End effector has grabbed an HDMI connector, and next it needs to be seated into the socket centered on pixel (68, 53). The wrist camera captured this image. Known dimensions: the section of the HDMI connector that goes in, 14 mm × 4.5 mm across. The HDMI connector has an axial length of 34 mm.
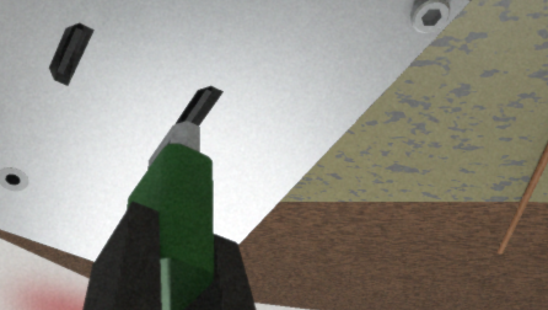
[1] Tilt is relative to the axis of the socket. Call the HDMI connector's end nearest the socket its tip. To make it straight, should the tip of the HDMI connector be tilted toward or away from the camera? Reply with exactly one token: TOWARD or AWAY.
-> AWAY

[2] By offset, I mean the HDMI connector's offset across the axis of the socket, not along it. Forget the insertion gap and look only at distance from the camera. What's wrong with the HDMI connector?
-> Too far from the camera.

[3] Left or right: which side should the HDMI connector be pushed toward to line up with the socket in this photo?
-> left

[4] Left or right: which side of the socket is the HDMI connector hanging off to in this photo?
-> right

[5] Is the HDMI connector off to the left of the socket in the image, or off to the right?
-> It's off to the right.
